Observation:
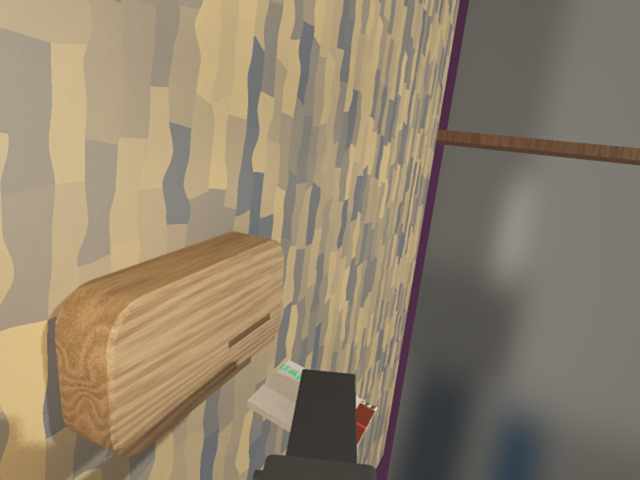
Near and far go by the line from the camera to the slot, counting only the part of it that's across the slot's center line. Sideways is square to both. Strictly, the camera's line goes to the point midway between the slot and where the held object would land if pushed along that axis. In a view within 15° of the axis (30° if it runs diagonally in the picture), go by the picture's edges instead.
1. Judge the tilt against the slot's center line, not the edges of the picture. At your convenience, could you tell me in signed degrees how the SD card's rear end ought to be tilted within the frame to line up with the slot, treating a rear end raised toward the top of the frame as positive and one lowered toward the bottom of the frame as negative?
+9°

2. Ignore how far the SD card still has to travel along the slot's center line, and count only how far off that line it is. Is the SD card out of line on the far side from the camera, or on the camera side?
On the camera side, 1.9 mm.

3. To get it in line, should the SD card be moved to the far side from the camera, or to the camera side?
To the far side from the camera, 1.9 mm.

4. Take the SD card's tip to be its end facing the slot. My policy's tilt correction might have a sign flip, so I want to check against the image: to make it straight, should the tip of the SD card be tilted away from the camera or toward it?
The tip should be tilted away from the camera.

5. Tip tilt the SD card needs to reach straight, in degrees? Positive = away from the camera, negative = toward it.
+7°

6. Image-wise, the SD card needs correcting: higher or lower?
Higher

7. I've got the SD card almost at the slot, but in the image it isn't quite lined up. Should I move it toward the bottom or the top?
top

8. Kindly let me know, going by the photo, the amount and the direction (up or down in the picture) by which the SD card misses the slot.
Down, 13.0 mm
